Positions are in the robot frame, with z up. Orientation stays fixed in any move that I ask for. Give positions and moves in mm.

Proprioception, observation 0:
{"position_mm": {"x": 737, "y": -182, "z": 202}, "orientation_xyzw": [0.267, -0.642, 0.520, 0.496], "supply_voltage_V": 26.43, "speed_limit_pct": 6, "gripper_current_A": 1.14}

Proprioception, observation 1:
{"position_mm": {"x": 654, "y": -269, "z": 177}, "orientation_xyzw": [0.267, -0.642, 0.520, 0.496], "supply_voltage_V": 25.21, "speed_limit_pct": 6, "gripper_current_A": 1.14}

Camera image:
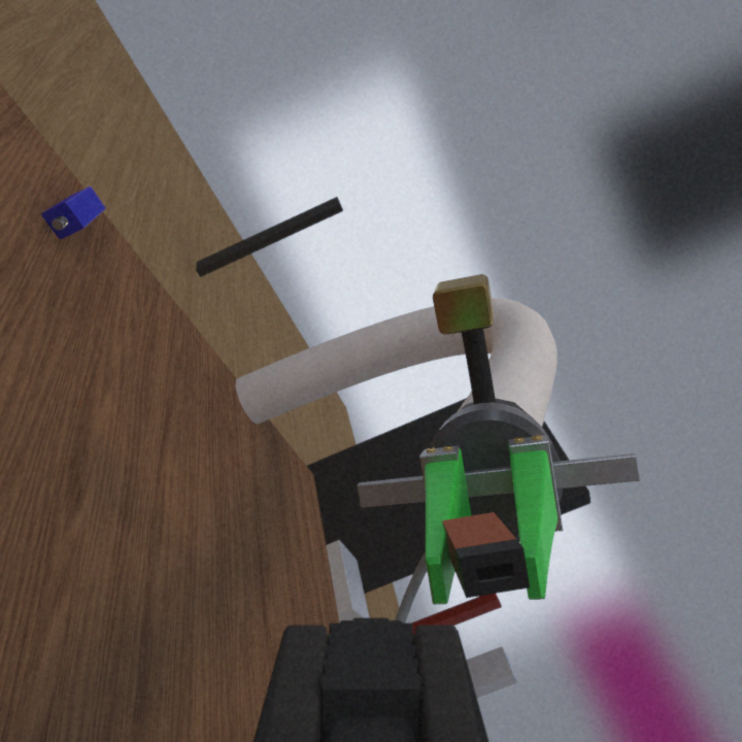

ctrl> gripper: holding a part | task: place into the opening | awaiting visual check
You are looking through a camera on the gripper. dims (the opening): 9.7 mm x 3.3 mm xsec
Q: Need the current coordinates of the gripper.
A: {"x": 654, "y": -269, "z": 177}
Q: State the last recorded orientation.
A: [0.267, -0.642, 0.520, 0.496]
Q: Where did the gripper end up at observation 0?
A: {"x": 737, "y": -182, "z": 202}
